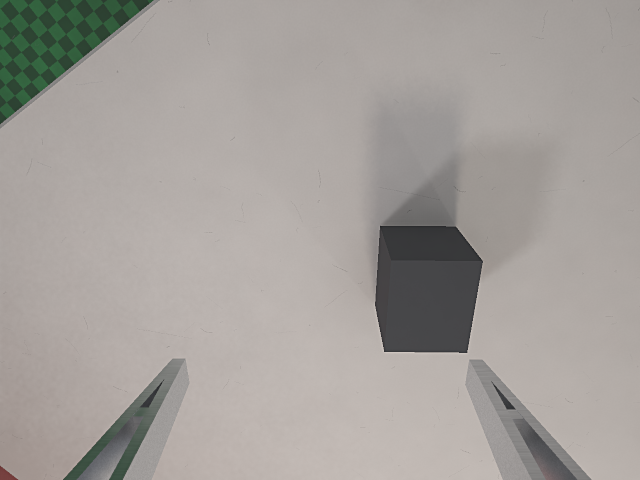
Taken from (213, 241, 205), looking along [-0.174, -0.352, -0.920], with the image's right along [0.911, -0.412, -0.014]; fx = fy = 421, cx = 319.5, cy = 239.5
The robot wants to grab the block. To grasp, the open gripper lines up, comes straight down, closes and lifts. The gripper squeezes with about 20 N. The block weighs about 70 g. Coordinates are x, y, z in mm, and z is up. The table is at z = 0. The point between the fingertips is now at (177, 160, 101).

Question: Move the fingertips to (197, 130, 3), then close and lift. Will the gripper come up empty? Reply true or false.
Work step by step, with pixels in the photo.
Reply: Open fingertips: (303, 276) and (462, 276)
Their height above the table: 3 mm
Way in: clear.
The fingers overlap it by 39 mm from their tips.
Width at the pads: 38 mm
Once gripped, the pads press on it head-on.
Weight: about 70 g
Center of mass: (421, 286), 4 mm horizontally from the middle of where it's gripped
The pads can hold that.
Answer: false

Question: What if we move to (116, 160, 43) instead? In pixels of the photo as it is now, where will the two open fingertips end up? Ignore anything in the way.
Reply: (114, 326) and (300, 327)

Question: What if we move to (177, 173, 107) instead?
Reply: (158, 353) and (460, 354)

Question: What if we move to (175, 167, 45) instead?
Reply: (215, 271) and (416, 271)

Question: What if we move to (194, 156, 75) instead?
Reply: (257, 315) and (495, 316)
